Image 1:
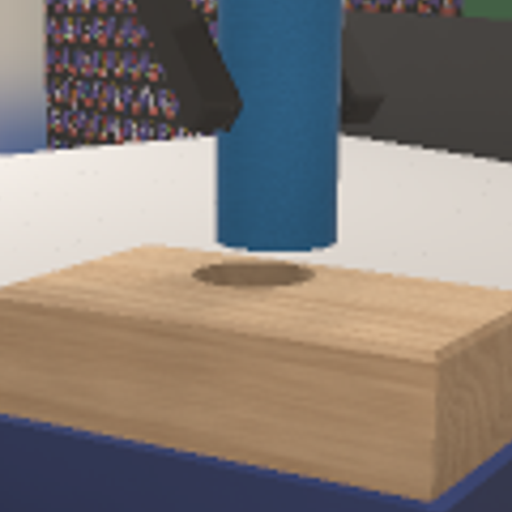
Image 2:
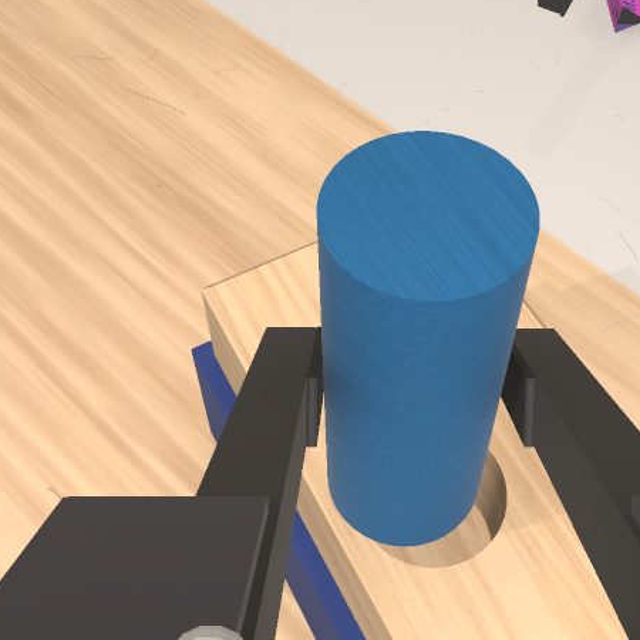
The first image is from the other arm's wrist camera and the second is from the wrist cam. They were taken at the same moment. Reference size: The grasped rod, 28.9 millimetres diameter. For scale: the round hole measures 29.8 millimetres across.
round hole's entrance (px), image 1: (253, 274)
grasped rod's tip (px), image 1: (275, 240)
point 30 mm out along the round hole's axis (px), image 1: (254, 149)
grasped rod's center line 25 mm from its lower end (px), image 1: (277, 136)
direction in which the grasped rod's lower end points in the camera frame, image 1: [-0.03, 0.91, 0.40]
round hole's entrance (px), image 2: (431, 491)
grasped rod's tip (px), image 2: (403, 471)
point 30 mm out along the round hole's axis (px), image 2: (442, 418)
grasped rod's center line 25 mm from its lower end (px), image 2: (410, 406)
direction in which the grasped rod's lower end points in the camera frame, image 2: [-0.05, 0.64, 0.77]
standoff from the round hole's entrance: 8 mm
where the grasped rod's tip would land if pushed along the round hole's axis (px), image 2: (402, 489)
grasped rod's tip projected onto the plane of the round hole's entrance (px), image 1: (275, 272)
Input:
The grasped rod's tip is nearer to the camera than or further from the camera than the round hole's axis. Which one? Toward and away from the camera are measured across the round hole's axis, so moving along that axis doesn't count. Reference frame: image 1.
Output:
further
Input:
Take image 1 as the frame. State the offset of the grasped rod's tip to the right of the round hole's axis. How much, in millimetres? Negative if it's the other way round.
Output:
5
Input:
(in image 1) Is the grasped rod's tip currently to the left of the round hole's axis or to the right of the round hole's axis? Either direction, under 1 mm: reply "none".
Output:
right
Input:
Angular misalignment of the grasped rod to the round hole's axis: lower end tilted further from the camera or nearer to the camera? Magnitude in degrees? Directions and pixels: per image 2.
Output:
1 degree nearer
